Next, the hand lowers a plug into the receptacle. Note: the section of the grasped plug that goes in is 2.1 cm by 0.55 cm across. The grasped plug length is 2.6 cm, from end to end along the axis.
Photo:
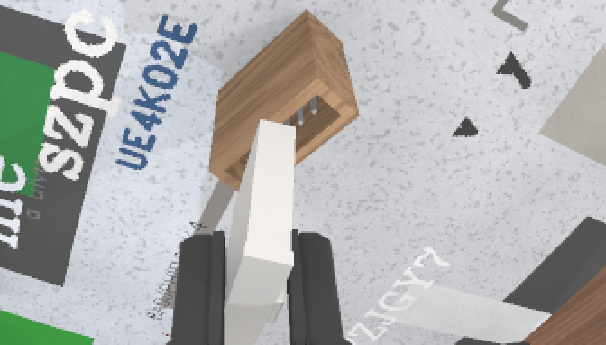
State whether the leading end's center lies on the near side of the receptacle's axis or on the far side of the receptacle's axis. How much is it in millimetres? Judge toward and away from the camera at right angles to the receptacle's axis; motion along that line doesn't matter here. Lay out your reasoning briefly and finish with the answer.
Leading end at (262, 170), receptacle at (281, 144)
Gap along the axis ≈ 2.4 mm
Pushed straight in, it lands at (262, 160)
Its miss has a component of 16.1 px to the far side
Scale that way ≈ 4.79 px/mm
Offset = 16.1 / 4.79 = 3.4 mm
Answer: Far side, 3.4 mm

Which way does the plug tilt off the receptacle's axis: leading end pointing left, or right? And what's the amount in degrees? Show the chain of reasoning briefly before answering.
Leading end at (262, 170)
20 mm back along its center line: (252, 270)
If it were straight, that would be at (261, 264)
The difference has a component of 8.9 px left
At about 7.26 px/mm, that's 8.9 / 7.26 = 1.2 mm
Its rear end leans asin(1.2 / 20) = 3° that way, so its leading end points right
Answer: Right, 3 deg

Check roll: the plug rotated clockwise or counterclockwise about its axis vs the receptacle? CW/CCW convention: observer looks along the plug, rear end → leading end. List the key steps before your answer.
Across its leading end, its midline runs from (245, 166) to (278, 173)
Matched to the receptacle, that would run from (249, 161) to (274, 179)
So it's rolled about 30° counterclockwise
Answer: Counterclockwise

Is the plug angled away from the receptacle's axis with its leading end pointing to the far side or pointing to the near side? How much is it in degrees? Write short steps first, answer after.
If it were straight, the plug would be seen about 40° from end-on
It's seen about 44° from end-on
Its rear end leans 44 - 40 = 4° to the far side, so its leading end points to the near side
Answer: Near side, 4 deg

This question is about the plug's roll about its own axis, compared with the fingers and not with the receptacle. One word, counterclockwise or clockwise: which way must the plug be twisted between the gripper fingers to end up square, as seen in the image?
counterclockwise

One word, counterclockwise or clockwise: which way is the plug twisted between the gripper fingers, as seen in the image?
clockwise

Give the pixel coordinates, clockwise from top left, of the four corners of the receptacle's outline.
(224, 171), (317, 93), (342, 115), (249, 188)

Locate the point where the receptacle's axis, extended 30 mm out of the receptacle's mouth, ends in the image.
(285, 293)

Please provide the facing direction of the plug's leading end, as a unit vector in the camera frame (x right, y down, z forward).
[0.10, -0.68, 0.72]

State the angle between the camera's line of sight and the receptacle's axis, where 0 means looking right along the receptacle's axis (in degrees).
37 deg

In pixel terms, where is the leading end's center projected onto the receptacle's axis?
(281, 153)
